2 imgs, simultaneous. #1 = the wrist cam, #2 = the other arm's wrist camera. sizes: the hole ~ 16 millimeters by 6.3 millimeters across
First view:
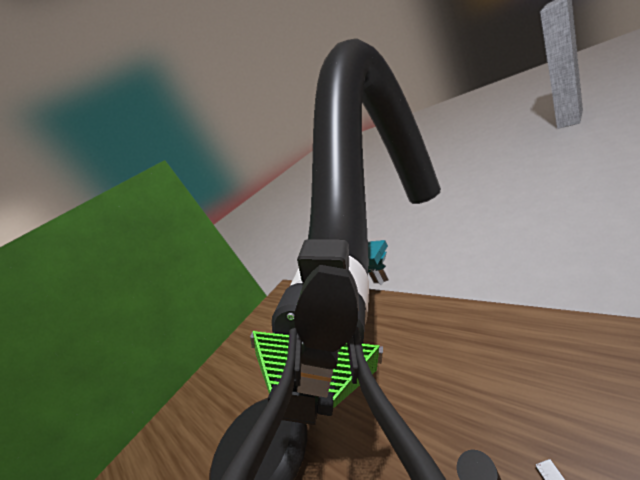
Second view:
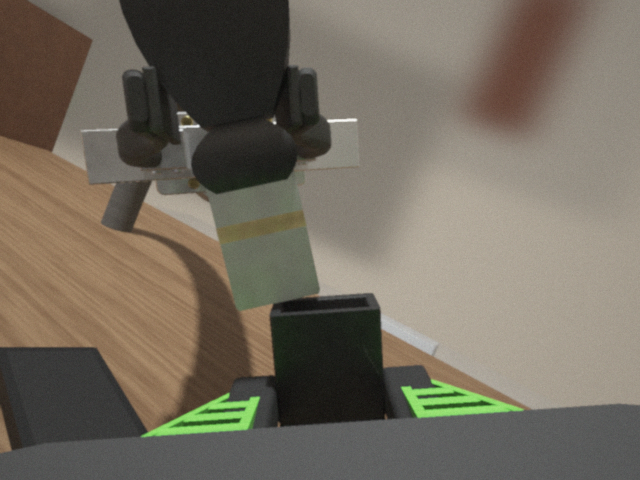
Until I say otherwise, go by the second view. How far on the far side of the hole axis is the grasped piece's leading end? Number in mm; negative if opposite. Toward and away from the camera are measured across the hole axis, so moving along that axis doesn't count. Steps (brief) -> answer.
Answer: The second view: tip at (279, 298), hole at (324, 303)
The first view: tip at (313, 389), hole at (298, 386)
Let g be the gap along the axis, d the offset away from the second view's camera, and s the offset to the right in the second view
s ≈ -8.3 mm
In the second view it looks 1.7 mm out along the axis: 0.95 g + 0.31 d + 0.02 s = 1.7
In the first view it looks -2.5 mm out along the axis: 0.6 g - 0.77 d + 0.2 s = -2.5
Solving: g = 1.3 mm, d = 2.1 mm
Answer: 2.1

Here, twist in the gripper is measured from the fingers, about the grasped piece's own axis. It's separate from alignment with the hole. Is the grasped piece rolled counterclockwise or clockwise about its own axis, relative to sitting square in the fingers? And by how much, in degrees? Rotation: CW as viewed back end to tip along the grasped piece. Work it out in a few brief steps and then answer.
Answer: Across its tip, its midline runs from (241, 306) to (318, 289)
Square in the fingers, that would run from (241, 308) to (317, 288)
So it's rolled about 9° clockwise
Answer: Clockwise, 9°

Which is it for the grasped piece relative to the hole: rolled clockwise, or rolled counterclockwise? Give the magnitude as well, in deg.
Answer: Counterclockwise, 3°

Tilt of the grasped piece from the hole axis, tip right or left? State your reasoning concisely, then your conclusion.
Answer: Tip at (279, 298)
50 mm back along its center line: (215, 22)
If it were straight, that would be at (255, 15)
The difference has a component of 41.0 px left
At about 5.9 px/mm, that's 41.0 / 5.9 = 6.9 mm
Its back end leans asin(6.9 / 50) = 8° that way, so its tip points right
Answer: Right

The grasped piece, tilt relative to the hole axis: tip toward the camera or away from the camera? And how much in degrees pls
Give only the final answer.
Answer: Toward, 1°
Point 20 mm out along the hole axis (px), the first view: (296, 359)
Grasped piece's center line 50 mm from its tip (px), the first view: (325, 318)
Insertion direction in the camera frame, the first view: [0.00, 0.89, 0.46]
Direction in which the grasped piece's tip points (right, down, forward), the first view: [-0.14, 0.87, 0.48]
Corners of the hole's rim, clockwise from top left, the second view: (282, 301), (365, 295), (369, 306), (279, 312)
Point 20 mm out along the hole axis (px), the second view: (316, 196)
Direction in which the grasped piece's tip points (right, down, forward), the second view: [0.21, 0.97, 0.15]
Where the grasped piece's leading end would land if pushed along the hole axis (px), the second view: (280, 304)
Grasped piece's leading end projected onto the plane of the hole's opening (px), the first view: (313, 391)
